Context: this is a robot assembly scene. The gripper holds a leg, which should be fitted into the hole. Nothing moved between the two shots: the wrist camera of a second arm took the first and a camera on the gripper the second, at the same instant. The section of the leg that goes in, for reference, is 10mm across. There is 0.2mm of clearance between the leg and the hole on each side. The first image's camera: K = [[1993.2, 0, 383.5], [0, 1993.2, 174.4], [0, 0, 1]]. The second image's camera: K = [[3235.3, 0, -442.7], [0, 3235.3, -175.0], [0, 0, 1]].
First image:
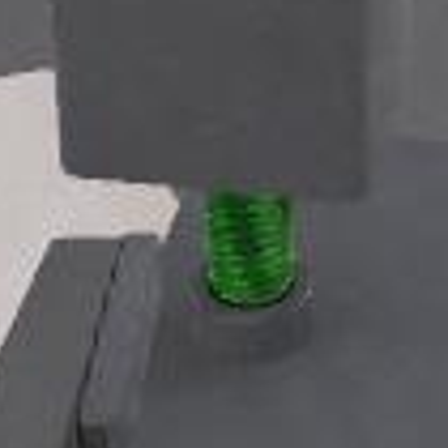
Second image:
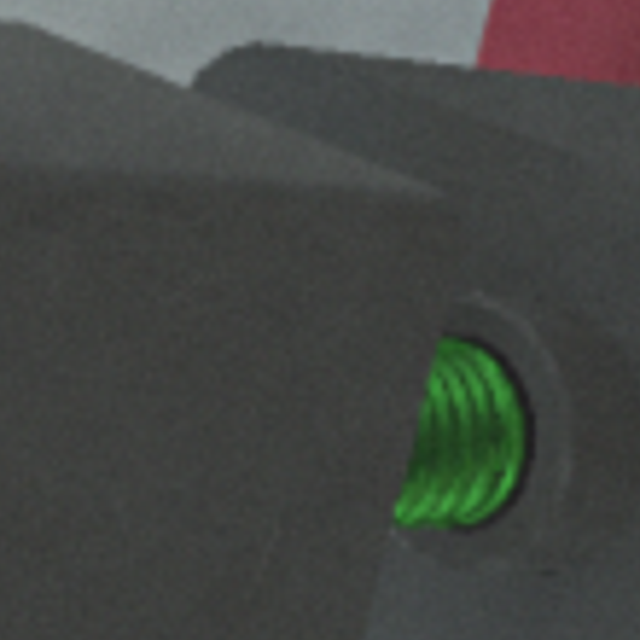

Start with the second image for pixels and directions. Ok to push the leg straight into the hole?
Yes. It's lined up and straight, so push it straight in.
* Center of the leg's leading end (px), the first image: (251, 282)
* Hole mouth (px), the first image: (250, 283)
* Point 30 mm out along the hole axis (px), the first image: (242, 61)
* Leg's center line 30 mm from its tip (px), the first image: (242, 59)
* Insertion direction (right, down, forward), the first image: [-0.01, 0.84, 0.54]
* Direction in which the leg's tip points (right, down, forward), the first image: [0.00, 0.85, 0.53]
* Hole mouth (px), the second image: (456, 432)
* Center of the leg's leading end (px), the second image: (453, 433)
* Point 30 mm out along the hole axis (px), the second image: (38, 422)
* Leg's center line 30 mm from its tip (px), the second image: (35, 422)
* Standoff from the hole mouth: 0 mm
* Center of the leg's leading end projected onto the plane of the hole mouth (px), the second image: (455, 433)
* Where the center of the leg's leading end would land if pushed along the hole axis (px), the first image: (251, 283)
